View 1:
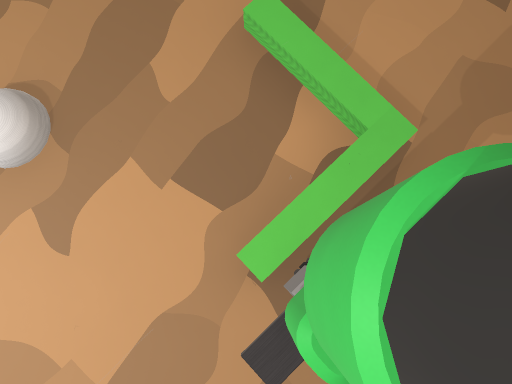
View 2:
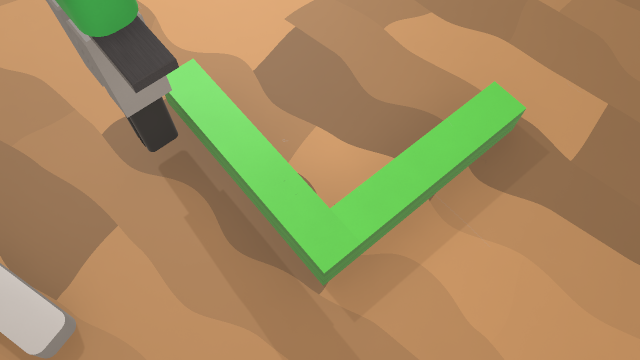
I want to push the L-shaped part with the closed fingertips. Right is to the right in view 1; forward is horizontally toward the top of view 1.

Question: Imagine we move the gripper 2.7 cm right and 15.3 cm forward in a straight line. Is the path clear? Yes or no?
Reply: No
